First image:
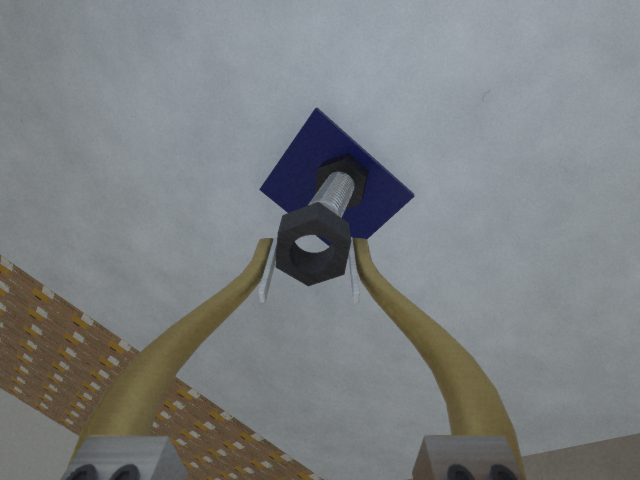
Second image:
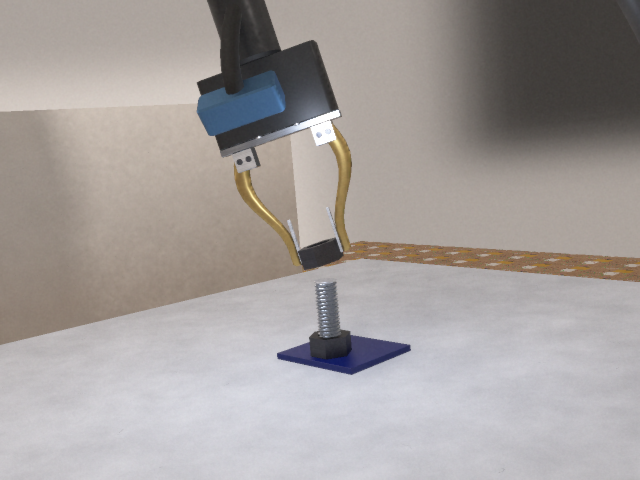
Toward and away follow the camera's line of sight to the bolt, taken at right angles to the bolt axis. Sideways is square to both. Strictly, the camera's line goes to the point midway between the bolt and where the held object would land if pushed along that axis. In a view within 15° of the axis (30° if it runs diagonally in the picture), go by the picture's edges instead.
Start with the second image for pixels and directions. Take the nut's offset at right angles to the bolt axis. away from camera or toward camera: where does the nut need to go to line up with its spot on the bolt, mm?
toward camera, 2.6 mm
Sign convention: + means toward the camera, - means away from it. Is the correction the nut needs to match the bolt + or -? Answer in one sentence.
The correction is +.
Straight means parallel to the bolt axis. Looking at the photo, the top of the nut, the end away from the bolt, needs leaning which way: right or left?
right
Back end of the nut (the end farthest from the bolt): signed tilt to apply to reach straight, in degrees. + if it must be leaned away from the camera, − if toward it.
-3°
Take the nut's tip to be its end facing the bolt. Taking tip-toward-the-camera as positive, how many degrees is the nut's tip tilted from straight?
3 degrees
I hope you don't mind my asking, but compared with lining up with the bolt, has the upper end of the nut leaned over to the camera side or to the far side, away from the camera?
Far side
